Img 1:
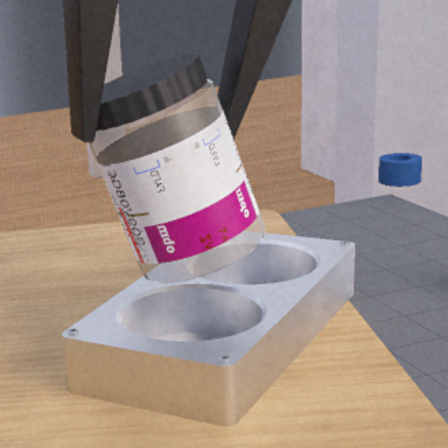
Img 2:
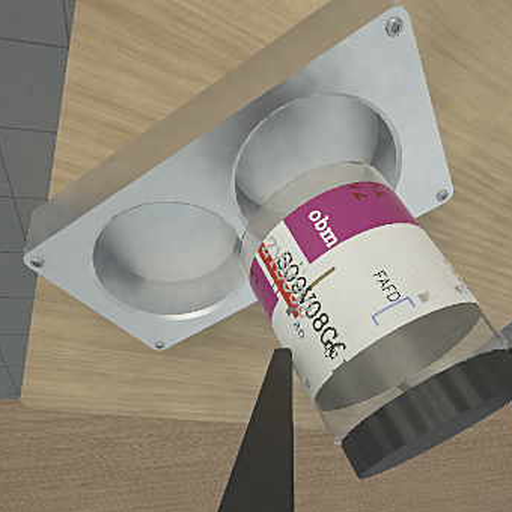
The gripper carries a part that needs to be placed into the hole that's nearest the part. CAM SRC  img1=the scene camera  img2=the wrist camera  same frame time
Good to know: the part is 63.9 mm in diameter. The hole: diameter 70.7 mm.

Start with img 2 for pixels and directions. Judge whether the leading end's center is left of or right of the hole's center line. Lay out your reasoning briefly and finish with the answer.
Leading end at (311, 228), hole at (317, 183)
Gap along the axis ≈ 28.2 mm
Pushed straight in, it lands at (297, 185)
Its miss has a component of 19.8 px left
Scale that way ≈ 2.38 px/mm
Offset = 19.8 / 2.38 = 8.3 mm
Answer: left
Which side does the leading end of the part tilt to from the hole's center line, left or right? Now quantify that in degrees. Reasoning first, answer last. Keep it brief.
Leading end at (311, 228)
50 mm back along its center line: (376, 329)
If it were straight, that would be at (344, 325)
The difference has a component of 28.1 px right
At about 2.97 px/mm, that's 28.1 / 2.97 = 9.5 mm
Its rear end leans asin(9.5 / 50) = 11° that way, so its leading end points left
Answer: left, 11 deg
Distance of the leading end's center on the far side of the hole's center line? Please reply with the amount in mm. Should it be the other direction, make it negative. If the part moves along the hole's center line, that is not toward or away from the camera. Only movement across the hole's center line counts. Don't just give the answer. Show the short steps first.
Img 2: leading end at (311, 228), hole at (317, 183)
Img 1: leading end at (203, 253), hole at (190, 310)
Let g be the gap along the axis, d the offset away from img 2's camera, and s the offset to the right in img 2
s ≈ -8.3 mm
In img 2 it looks 14.1 mm out along the axis: 0.6 g + 0.8 d + 0.03 s = 14.1
In img 1 it looks 27.9 mm out along the axis: 0.92 g + 0.22 d - 0.31 s = 27.9
Solving: g = 28.3 mm, d = -3.3 mm
Answer: -3.3
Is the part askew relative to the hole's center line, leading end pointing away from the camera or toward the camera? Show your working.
If it were straight, the part would be seen about 41° from end-on
It's seen about 56° from end-on
Its rear end leans 56 - 41 = 15° away from the camera, so its leading end points toward the camera
Answer: toward
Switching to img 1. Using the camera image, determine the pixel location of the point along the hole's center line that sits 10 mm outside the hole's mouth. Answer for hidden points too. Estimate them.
(190, 292)
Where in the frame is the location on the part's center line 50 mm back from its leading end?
(168, 161)
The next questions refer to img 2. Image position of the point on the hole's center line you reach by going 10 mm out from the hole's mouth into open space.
(322, 198)
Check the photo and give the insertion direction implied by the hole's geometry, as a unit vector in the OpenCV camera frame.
[-0.19, -0.81, 0.56]
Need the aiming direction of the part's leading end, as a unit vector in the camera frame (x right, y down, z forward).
[-0.44, -0.82, 0.37]
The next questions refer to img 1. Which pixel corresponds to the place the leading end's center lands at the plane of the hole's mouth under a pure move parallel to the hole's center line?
(205, 306)
